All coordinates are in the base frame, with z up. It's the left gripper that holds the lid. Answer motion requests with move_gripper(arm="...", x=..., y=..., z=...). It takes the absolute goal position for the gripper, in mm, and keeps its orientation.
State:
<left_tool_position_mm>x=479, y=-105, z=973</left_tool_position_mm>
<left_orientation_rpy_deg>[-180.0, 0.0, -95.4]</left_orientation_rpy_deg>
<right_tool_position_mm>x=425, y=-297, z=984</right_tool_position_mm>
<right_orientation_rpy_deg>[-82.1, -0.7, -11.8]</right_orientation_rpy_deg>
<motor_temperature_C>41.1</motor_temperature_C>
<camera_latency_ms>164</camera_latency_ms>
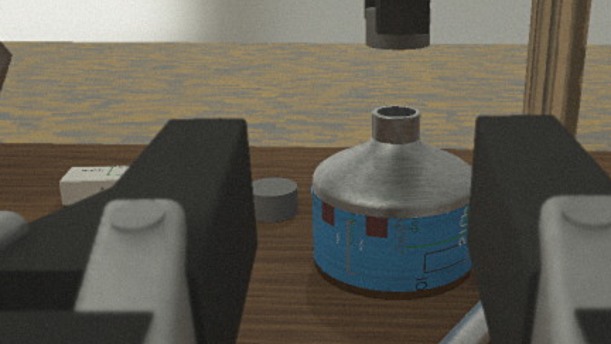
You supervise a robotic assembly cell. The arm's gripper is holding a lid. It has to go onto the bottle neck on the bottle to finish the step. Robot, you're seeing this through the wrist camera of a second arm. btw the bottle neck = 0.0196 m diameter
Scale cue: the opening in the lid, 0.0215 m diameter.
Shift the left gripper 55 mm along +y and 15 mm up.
move_gripper(arm="left", x=479, y=-50, z=988)
